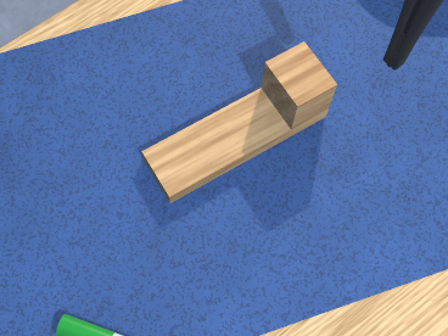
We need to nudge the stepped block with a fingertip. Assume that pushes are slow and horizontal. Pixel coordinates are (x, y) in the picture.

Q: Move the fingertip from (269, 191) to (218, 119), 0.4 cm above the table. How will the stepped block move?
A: It slides, and turns clockwise by about 40° (seen from above).

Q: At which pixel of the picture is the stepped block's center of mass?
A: (260, 114)
